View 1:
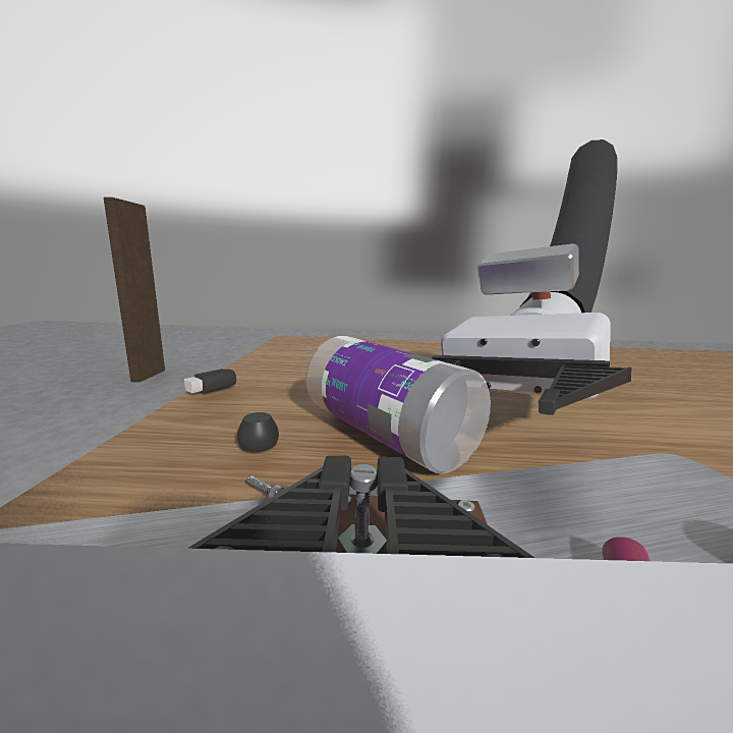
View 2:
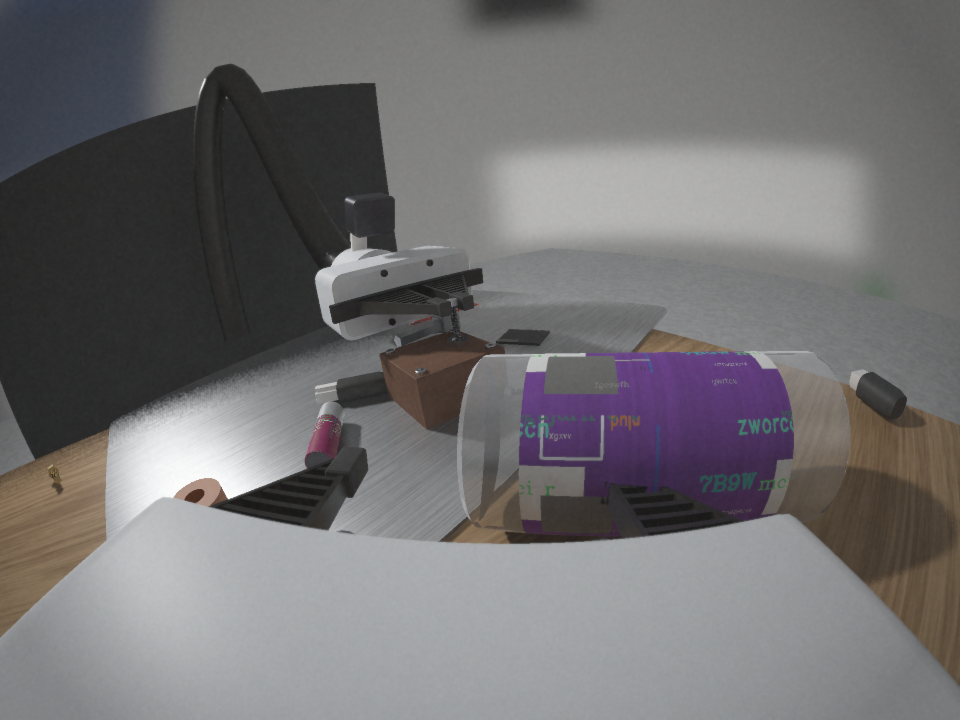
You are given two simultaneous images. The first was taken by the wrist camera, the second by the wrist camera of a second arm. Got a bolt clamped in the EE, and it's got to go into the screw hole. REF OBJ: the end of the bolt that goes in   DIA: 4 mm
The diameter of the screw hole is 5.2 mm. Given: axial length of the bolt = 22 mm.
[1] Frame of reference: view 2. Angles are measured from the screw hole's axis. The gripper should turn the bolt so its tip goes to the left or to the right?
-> So the tip goes to the left.
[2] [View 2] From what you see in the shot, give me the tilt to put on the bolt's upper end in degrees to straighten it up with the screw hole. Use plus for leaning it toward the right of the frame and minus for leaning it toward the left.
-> 3°
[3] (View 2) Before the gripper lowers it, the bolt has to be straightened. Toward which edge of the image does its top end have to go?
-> Right
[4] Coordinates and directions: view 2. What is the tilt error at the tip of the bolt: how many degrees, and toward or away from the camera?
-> 4° toward the camera
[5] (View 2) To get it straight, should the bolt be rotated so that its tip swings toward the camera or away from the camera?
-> Away from the camera
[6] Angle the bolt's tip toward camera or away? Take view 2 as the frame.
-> away
